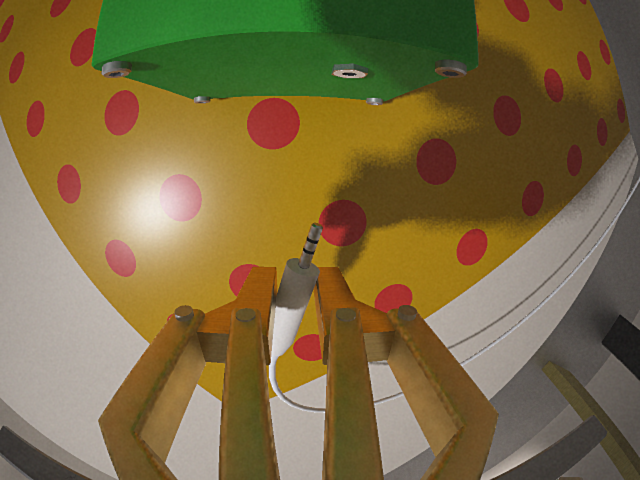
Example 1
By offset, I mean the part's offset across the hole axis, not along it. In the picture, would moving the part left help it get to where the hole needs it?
No
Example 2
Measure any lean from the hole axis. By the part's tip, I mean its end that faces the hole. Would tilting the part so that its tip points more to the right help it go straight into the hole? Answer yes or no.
no
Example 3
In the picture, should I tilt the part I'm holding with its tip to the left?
Yes
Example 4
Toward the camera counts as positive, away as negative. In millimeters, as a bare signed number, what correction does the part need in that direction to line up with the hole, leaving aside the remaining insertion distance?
3
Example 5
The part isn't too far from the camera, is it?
Yes, it is.
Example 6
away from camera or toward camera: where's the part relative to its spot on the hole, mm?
away from camera, 3 mm
